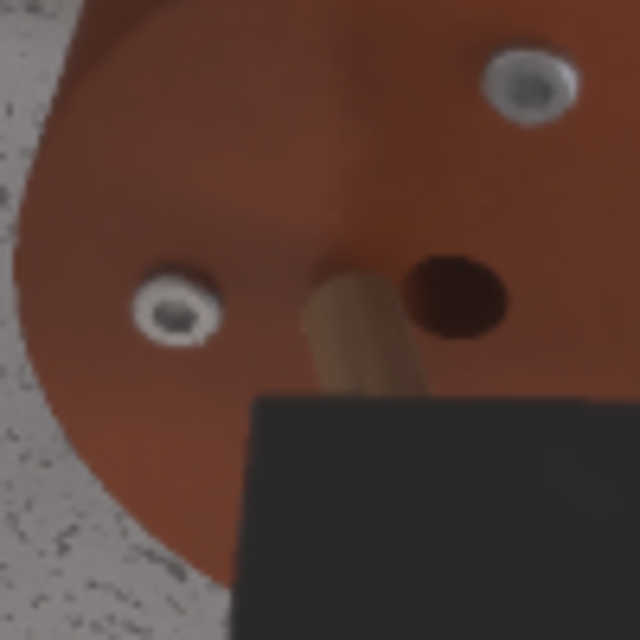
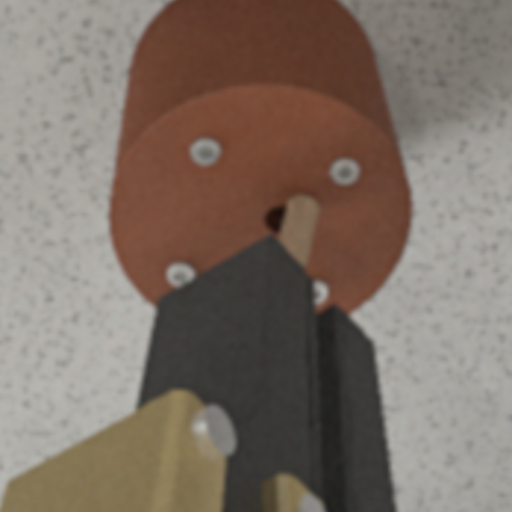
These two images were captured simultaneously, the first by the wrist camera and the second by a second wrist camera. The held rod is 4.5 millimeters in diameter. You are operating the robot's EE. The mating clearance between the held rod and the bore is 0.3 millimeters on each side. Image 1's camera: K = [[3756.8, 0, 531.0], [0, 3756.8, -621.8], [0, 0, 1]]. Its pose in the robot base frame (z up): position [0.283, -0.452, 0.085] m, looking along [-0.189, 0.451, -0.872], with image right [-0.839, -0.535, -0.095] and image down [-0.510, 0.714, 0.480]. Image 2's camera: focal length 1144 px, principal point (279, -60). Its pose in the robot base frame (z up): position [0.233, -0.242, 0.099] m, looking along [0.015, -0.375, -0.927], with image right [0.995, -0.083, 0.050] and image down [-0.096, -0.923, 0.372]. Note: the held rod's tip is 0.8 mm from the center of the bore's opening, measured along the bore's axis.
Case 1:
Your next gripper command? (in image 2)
Tilt the held rod's rear end 16 deg to the right and 13 deg toward the viewer, pivoting on its leading end. Shift the held rod 3.8 mm to the left and 2.6 mm away from the viewer. Then push it straight in.
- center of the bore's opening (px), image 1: (453, 297)
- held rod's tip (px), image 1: (350, 307)
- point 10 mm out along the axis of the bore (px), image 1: (427, 459)
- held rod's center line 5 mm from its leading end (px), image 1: (375, 381)
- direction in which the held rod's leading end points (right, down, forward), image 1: [-0.26, -0.44, 0.86]
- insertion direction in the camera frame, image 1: [0.10, -0.48, 0.87]
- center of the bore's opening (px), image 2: (280, 219)
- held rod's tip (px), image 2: (304, 205)
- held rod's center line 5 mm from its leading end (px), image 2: (297, 231)
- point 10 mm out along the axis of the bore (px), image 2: (284, 262)
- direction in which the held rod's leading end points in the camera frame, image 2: [0.21, -0.57, 0.79]
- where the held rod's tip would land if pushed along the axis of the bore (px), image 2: (304, 201)
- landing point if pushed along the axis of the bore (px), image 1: (353, 295)

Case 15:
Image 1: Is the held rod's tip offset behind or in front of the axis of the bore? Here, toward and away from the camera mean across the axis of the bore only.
behind
